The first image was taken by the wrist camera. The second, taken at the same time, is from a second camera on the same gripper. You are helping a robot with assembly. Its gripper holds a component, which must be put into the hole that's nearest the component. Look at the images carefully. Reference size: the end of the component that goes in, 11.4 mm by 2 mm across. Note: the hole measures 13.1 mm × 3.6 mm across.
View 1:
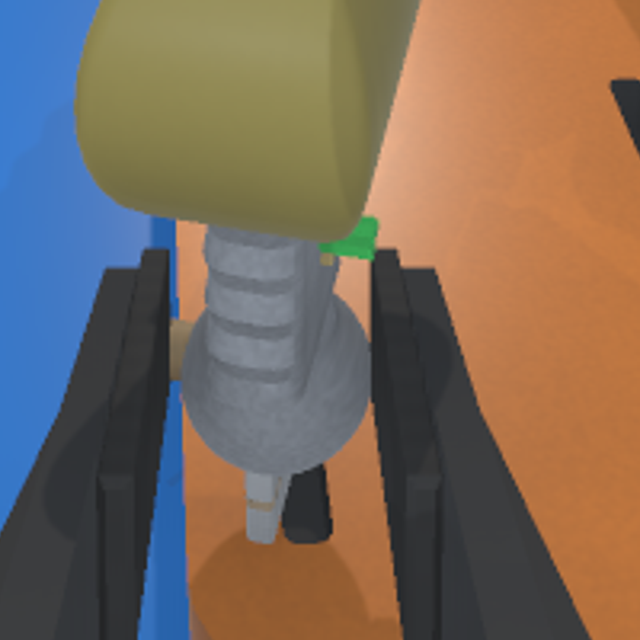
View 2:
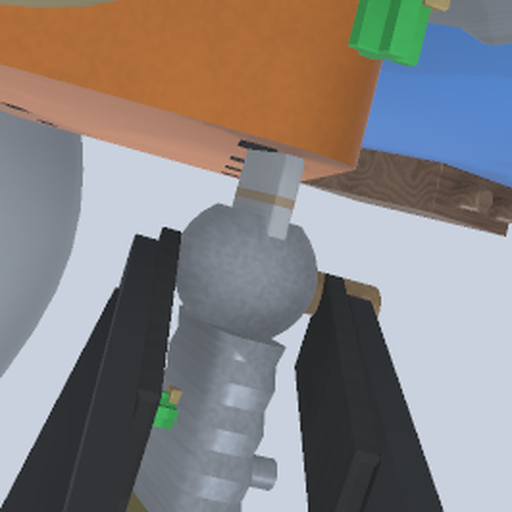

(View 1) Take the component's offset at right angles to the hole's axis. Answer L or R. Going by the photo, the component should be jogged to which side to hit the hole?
R
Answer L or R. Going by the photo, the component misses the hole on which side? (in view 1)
L
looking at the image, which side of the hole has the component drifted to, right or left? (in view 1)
left
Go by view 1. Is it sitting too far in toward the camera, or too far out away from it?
Too far in toward the camera
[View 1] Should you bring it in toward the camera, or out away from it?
Out away from it
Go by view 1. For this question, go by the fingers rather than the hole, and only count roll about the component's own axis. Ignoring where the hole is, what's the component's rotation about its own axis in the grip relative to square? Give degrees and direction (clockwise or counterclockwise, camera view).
13° clockwise
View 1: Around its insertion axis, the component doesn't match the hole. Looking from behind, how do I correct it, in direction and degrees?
Counter-clockwise by 17°
